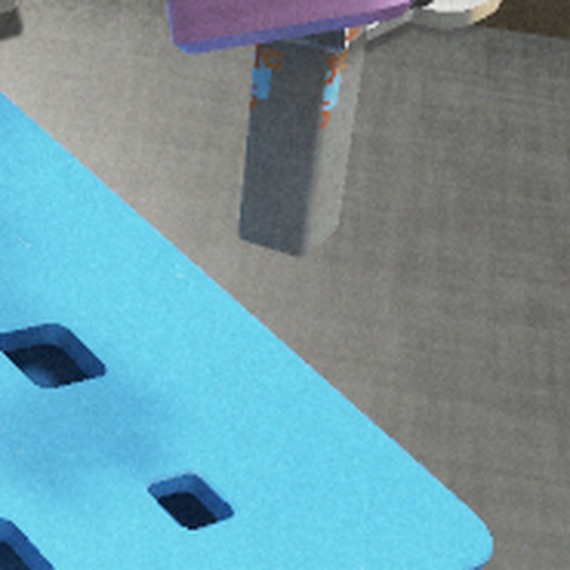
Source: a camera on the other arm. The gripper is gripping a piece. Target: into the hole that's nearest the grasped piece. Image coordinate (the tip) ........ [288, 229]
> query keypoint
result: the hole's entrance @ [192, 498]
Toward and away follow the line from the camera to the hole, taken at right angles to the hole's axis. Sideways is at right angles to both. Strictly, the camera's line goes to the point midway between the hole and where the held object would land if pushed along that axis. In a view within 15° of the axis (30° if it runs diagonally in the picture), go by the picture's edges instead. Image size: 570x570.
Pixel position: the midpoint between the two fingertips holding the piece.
[343, 7]
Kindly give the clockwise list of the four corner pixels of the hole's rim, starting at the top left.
[143, 484], [196, 468], [240, 513], [187, 530]
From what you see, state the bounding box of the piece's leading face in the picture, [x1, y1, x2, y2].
[233, 200, 342, 259]
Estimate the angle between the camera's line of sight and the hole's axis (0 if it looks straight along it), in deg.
54
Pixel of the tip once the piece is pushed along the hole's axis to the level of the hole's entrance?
[177, 496]
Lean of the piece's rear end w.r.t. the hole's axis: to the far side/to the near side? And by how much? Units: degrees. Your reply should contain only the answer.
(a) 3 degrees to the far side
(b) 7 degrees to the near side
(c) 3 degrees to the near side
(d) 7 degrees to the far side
b
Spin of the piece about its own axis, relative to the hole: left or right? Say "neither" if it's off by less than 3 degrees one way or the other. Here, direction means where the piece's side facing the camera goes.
right
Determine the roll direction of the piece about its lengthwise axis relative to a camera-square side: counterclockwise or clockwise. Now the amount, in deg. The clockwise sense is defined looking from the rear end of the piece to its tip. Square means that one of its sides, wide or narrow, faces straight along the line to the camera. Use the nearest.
24 degrees clockwise
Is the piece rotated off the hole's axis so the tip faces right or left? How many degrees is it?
14 degrees right
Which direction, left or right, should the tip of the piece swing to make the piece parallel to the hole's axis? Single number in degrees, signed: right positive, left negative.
-14
